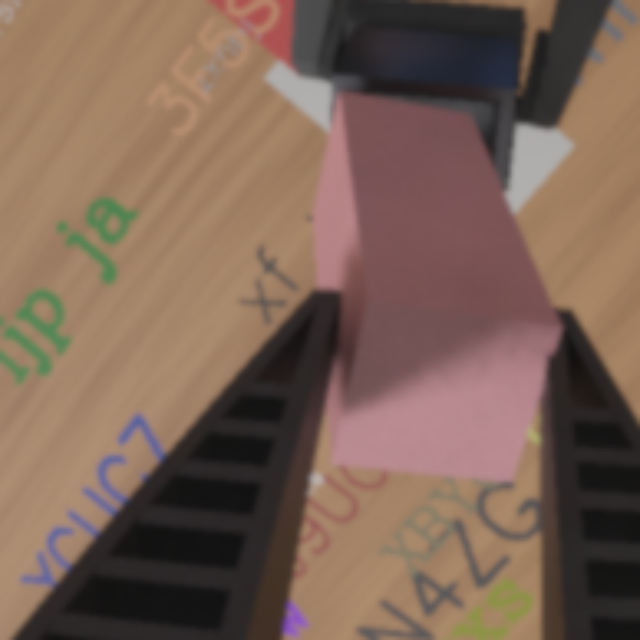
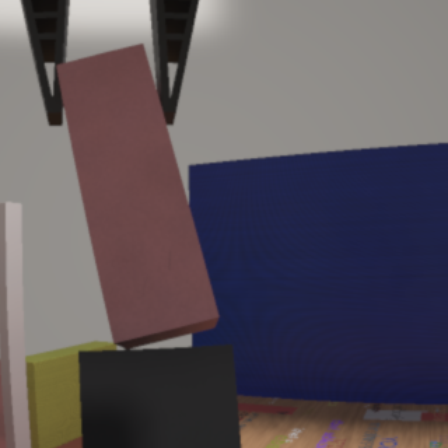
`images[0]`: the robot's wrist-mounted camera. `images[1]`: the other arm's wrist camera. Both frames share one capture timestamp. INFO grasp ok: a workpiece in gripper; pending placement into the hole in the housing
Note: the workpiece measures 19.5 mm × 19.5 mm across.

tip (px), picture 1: (390, 163)
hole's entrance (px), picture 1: (417, 165)
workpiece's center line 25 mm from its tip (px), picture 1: (407, 239)
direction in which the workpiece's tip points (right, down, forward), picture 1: [-0.23, -0.52, 0.82]
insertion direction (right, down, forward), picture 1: [-0.04, -0.56, 0.82]
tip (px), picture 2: (168, 335)
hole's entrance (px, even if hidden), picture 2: (150, 358)
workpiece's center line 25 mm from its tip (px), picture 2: (139, 217)
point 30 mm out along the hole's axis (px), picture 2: (142, 218)
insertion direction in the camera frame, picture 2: [0.06, 0.94, -0.35]
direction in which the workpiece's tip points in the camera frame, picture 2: [0.24, 0.93, -0.27]
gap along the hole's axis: 4 mm
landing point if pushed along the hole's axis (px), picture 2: (170, 356)
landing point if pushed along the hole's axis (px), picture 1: (393, 151)
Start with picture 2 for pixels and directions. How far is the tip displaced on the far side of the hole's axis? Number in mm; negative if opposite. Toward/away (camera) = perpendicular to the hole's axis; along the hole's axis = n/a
-1
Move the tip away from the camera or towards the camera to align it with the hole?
away
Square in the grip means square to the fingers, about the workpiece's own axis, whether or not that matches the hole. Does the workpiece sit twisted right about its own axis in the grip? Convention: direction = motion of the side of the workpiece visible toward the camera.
no
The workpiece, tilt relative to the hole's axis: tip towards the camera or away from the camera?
away
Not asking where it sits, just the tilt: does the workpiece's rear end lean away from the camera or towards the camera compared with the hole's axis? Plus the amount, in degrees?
4° towards
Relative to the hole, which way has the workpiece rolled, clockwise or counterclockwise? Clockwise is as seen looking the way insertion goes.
clockwise
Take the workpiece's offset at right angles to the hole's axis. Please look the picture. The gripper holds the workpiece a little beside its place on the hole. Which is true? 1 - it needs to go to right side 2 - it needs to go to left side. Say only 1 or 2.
2
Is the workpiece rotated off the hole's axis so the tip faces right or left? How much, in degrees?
10° right
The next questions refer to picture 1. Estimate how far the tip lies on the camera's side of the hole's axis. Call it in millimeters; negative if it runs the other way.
1
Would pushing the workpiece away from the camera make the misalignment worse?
No
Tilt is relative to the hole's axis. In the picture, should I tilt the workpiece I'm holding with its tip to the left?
No
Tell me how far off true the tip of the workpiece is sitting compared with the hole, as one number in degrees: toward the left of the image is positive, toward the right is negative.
10°
